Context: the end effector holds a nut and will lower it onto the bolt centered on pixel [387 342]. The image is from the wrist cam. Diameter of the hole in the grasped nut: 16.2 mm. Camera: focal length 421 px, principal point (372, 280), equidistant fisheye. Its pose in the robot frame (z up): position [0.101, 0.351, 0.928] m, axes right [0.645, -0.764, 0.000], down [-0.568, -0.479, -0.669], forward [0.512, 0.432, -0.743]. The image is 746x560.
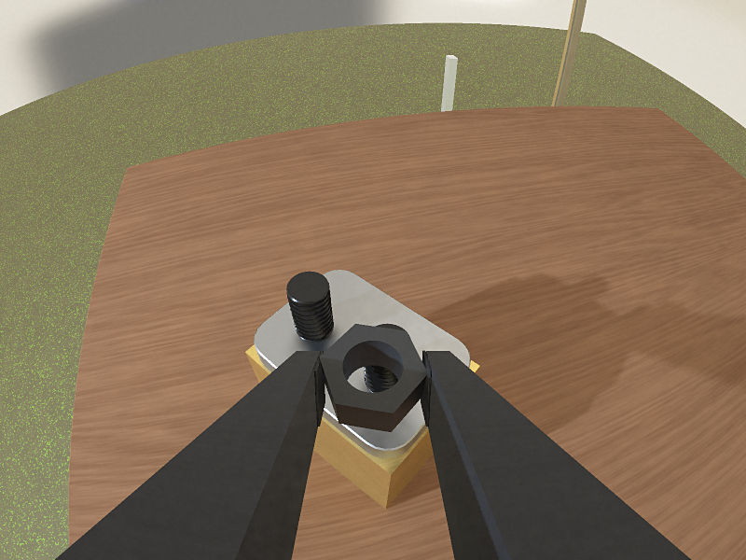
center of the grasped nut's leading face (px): (372, 388)
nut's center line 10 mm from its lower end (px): (372, 372)
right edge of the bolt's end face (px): (410, 342)
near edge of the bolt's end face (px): (387, 361)
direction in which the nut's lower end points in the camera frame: [0.00, 0.67, 0.74]
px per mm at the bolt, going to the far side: 2.6
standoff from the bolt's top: 1 mm
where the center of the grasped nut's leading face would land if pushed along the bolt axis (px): (372, 390)
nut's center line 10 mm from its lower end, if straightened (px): (372, 372)
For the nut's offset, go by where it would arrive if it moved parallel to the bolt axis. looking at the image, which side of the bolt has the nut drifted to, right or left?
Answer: left
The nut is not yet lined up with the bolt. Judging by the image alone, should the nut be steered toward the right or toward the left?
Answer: Toward the right
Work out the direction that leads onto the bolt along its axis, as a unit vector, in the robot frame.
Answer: [0.00, 0.00, -1.00]
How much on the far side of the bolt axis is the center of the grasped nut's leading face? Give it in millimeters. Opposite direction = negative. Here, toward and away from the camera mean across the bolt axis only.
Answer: -17
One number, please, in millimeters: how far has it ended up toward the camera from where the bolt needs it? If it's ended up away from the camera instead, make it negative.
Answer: +17 mm
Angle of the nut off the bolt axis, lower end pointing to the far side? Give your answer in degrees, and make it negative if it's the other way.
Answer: 0
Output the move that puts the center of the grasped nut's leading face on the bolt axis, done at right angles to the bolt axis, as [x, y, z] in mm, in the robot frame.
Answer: [16.3, 7.6, 0.0]
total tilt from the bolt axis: 0°
